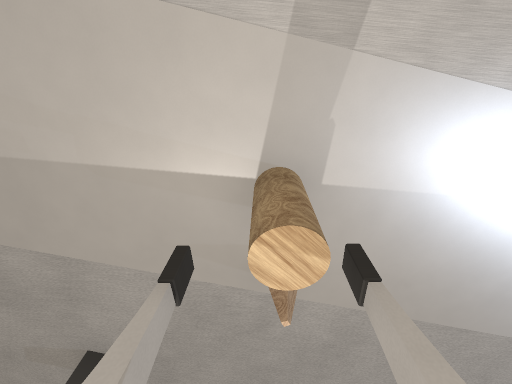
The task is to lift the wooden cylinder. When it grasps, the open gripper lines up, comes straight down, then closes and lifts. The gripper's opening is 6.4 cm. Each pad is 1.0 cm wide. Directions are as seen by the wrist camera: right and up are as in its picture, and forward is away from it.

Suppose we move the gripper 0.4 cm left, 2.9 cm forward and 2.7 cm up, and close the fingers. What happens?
It slips out as the fingers close.

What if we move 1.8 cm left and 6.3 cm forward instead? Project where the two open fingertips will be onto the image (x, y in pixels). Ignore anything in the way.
(191, 231) and (281, 230)

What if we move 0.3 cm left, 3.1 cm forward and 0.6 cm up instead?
(202, 231) and (316, 229)

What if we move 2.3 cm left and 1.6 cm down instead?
(139, 294) and (288, 294)

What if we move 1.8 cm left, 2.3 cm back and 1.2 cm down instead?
(118, 312) and (312, 312)
